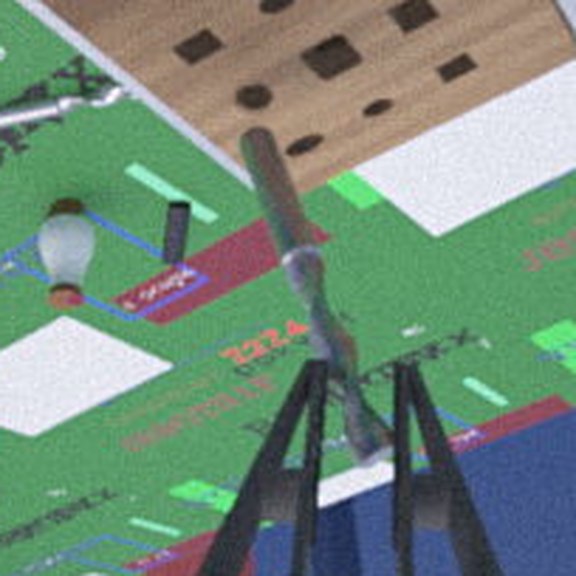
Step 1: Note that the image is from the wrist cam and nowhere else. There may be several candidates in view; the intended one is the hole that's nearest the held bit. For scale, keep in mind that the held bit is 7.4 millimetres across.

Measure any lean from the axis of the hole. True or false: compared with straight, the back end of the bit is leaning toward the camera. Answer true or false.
true
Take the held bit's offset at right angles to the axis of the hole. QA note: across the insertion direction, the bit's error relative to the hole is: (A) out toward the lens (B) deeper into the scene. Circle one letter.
A
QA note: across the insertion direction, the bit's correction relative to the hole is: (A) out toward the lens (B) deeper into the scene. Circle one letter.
B
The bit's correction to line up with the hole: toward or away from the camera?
Away
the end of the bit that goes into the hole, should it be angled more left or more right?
right
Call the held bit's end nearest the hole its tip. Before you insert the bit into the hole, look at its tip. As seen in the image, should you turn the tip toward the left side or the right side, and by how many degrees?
The right side, 10 degrees
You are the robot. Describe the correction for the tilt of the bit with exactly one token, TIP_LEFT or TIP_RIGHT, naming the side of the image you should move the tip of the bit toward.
TIP_RIGHT
